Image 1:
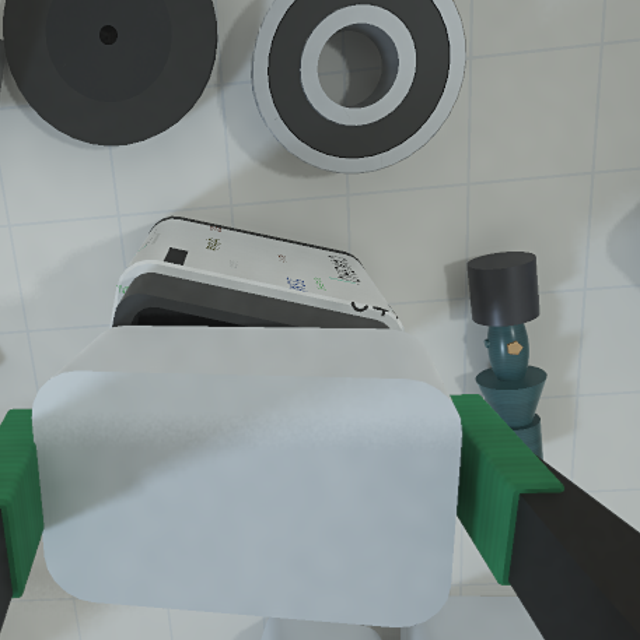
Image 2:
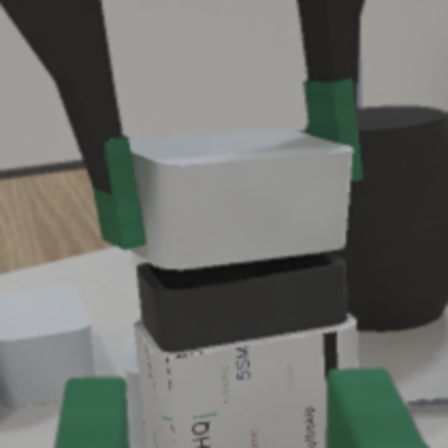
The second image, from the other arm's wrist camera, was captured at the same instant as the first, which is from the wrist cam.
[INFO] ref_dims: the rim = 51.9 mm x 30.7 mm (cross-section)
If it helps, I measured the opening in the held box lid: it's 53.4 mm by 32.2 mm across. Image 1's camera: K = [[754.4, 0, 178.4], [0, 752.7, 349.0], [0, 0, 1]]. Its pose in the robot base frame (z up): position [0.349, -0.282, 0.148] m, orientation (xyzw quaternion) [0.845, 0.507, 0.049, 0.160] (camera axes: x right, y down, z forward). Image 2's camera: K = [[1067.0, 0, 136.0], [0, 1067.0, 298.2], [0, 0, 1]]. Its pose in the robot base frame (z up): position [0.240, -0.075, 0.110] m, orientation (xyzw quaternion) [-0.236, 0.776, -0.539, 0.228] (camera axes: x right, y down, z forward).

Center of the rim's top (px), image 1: (248, 401)
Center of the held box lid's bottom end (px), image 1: (253, 429)
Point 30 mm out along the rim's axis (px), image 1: (249, 485)
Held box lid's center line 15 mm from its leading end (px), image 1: (244, 466)
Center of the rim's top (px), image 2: (237, 264)
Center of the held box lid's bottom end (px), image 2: (228, 242)
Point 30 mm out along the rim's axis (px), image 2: (230, 154)
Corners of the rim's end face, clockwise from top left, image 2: (132, 264), (308, 236), (350, 264), (157, 295)
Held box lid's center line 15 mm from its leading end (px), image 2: (231, 187)
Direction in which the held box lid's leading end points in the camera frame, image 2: [-0.02, 0.95, 0.32]
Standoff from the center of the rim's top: 5.9 mm
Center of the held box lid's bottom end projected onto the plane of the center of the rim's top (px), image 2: (230, 262)
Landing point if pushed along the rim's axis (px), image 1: (253, 415)
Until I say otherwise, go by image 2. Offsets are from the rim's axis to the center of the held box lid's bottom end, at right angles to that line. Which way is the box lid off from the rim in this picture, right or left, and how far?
Left, 2.0 mm
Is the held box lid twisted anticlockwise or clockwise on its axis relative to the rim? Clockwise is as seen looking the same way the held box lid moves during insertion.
Anticlockwise
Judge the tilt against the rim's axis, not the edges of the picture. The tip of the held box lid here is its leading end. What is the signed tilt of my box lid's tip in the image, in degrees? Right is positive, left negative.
-7°
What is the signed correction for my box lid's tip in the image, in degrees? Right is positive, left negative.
7°
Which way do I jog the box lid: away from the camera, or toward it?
toward
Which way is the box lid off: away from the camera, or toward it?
away
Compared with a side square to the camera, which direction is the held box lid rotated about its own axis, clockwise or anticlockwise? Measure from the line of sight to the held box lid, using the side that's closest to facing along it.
Anticlockwise
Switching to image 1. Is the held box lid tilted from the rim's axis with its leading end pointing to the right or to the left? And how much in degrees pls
Right, 6°
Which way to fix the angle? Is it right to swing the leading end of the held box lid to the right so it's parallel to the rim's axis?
No
